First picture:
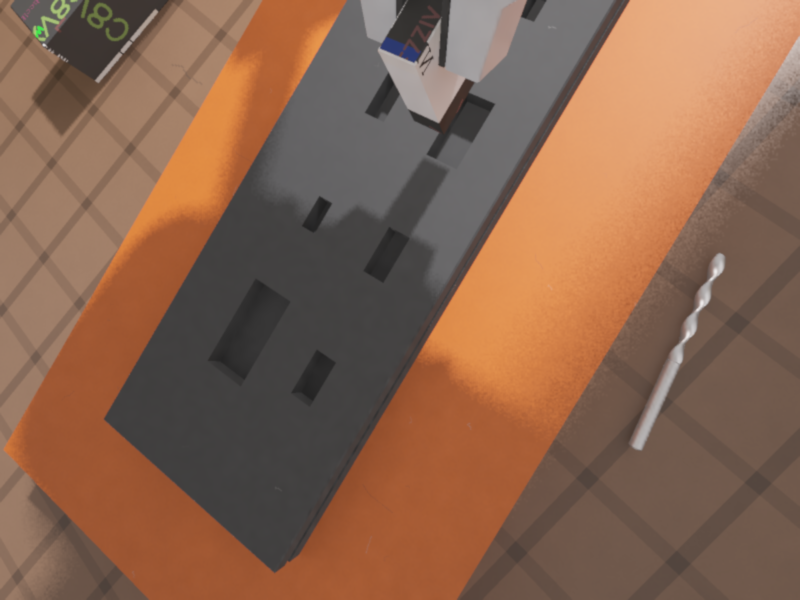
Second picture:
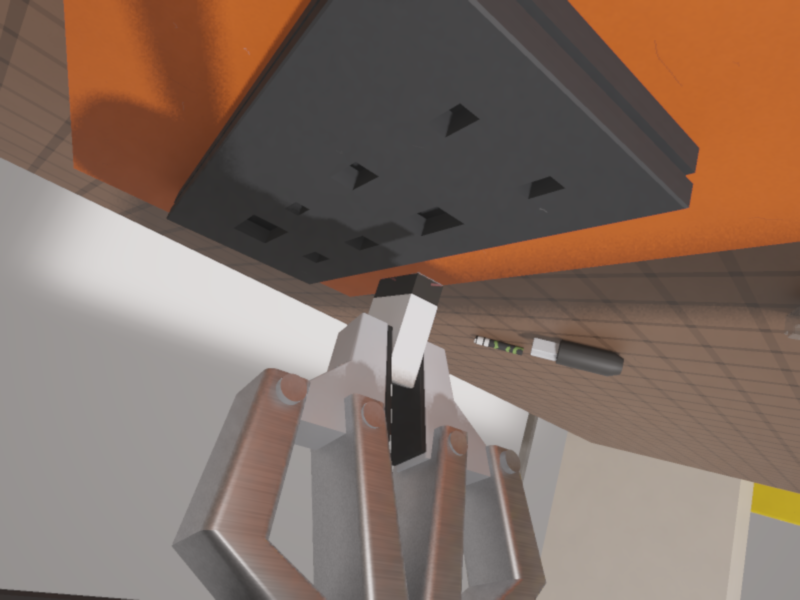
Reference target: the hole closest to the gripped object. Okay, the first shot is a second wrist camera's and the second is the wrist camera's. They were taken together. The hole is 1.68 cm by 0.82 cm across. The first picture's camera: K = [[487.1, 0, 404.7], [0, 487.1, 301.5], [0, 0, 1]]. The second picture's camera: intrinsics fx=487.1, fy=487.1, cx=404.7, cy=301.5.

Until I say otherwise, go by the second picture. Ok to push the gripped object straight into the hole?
Yes. It's lined up and straight, so push it straight in.
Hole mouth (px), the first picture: (460, 129)
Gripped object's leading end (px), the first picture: (449, 93)
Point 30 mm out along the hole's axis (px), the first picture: (431, 44)
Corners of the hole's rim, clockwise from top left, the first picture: (464, 90), (495, 103), (456, 169), (426, 154)
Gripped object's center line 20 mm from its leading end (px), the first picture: (426, 24)
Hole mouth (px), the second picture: (428, 222)
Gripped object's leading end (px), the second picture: (410, 281)
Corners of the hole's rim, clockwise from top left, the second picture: (394, 221), (437, 206), (464, 224), (420, 236)
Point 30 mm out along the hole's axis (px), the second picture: (388, 345)
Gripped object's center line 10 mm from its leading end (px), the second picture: (397, 323)
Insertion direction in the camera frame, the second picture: [0.30, -0.92, 0.25]
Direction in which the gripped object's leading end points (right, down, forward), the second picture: [0.29, -0.92, 0.25]
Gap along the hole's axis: 15 mm
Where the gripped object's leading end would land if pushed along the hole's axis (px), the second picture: (429, 223)
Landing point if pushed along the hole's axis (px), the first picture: (461, 129)
